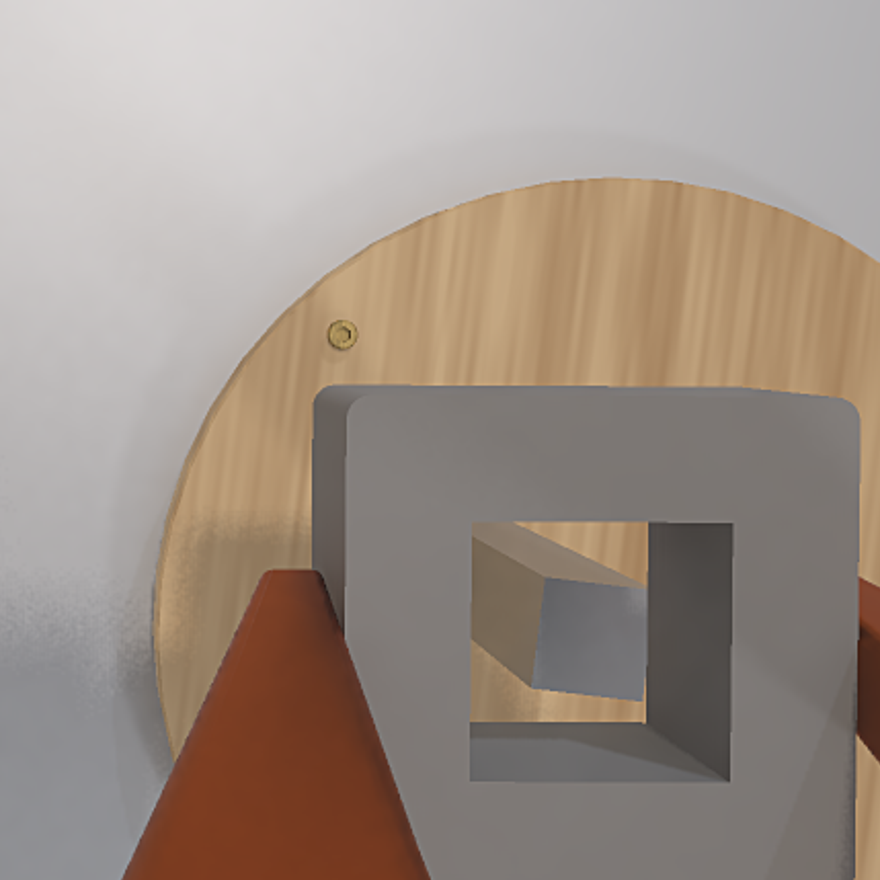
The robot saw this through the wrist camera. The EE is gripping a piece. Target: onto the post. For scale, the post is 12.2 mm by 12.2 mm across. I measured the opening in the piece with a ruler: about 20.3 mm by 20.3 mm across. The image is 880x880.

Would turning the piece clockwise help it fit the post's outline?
Yes.

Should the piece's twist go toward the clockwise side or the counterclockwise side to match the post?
clockwise

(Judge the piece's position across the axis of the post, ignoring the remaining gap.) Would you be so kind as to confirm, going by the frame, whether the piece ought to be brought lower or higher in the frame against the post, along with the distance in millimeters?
Lower, 8.9 mm

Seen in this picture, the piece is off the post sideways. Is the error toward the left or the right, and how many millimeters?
Toward the left, 15.2 mm

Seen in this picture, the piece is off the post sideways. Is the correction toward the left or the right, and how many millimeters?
Toward the right, 15.2 mm
